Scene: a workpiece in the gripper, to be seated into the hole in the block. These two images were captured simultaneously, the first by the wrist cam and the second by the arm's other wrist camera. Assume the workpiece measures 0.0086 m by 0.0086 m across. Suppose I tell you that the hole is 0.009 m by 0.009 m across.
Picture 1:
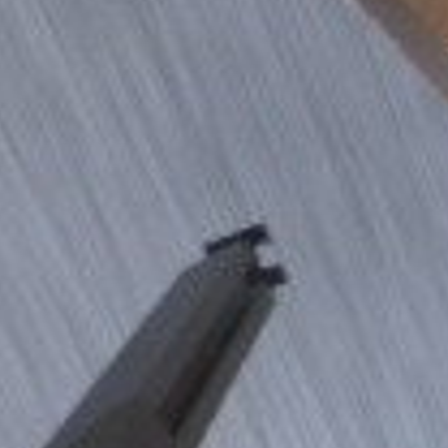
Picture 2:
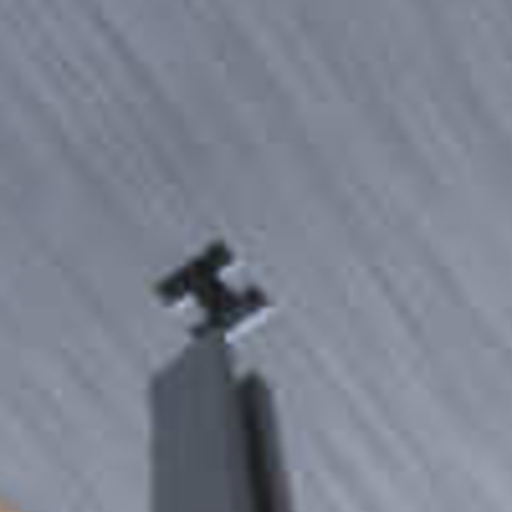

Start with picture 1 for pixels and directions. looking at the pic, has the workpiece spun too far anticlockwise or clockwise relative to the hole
anticlockwise

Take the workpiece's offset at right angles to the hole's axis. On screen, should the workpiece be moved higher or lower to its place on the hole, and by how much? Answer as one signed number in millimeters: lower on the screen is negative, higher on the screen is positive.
-2.7 mm

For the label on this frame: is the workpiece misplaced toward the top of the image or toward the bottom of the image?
Top

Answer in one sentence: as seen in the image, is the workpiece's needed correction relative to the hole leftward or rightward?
Its needed correction is leftward.

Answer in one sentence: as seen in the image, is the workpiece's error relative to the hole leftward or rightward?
Its error is rightward.

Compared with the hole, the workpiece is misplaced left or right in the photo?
Right
